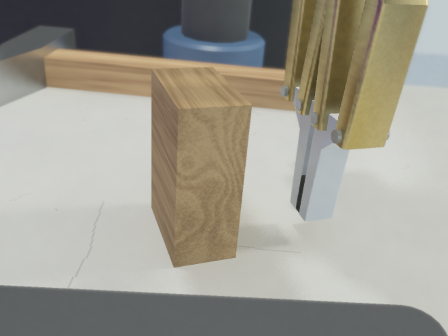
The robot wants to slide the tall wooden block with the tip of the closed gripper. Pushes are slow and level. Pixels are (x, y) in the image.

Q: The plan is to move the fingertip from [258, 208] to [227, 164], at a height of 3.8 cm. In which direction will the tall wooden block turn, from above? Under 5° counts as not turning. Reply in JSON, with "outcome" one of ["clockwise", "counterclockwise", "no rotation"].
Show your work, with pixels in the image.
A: In the image, it goes mostly up.
The center of mass is at [193, 164]. Projected to the push's height, it's at [194, 147].
The push's line passes right of the center of mass.
Pushing up, right of the center of mass, turns it counterclockwise.
Answer: {"outcome": "counterclockwise"}
